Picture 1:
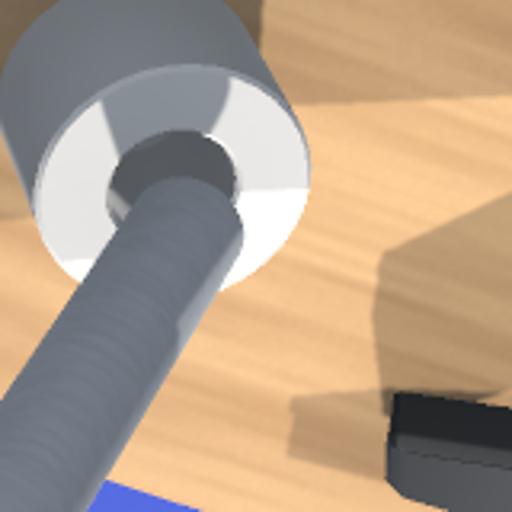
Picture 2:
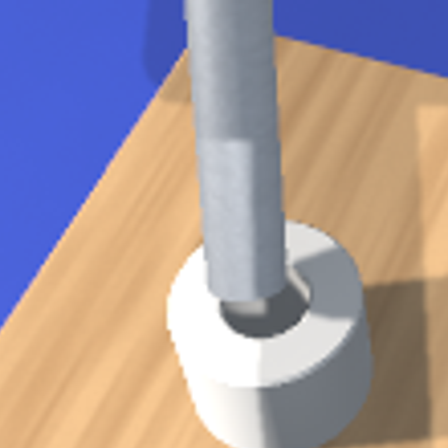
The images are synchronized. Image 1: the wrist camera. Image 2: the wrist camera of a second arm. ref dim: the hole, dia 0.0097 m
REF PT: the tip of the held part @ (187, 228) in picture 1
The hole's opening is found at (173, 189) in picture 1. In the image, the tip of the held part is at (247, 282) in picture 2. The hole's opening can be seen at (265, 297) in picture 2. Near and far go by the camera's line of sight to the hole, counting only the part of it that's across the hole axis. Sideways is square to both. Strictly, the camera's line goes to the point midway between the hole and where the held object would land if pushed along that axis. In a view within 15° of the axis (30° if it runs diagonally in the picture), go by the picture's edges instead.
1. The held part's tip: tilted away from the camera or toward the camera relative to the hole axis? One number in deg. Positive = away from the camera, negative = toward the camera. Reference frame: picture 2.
-28
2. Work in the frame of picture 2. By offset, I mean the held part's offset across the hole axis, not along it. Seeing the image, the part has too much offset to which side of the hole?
The left
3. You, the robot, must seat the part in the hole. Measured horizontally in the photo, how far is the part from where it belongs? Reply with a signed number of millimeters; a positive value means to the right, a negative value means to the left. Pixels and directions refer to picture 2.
-1.5 mm
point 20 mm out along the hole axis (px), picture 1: (240, 329)
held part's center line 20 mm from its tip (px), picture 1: (109, 350)
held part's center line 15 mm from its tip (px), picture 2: (238, 149)
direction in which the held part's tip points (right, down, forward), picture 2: [0.02, 0.95, 0.30]
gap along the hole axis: 0.0035 m
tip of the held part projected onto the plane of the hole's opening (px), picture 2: (251, 300)
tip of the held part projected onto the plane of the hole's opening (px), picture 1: (176, 205)
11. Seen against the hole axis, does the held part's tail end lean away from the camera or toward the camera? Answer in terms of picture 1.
toward
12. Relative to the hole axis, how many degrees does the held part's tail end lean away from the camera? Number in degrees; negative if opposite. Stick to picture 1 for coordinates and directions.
-16
